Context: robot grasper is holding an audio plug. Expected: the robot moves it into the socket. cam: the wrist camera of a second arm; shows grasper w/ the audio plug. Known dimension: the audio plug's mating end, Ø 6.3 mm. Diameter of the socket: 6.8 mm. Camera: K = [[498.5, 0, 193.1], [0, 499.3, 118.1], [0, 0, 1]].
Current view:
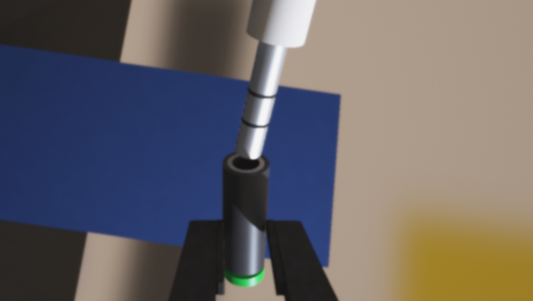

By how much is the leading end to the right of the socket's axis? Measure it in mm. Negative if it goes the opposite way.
0
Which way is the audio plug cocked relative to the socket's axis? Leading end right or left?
left
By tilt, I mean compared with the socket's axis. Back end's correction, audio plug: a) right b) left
b
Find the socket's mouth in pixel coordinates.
(245, 162)
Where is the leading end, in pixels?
(246, 154)
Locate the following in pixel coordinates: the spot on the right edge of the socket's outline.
(259, 163)
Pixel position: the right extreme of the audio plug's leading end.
(255, 156)
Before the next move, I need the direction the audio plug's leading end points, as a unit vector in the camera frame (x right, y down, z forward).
[-0.15, 0.88, 0.46]
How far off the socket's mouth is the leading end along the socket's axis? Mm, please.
2 mm
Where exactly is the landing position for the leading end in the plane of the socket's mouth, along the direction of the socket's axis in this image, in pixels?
(246, 162)
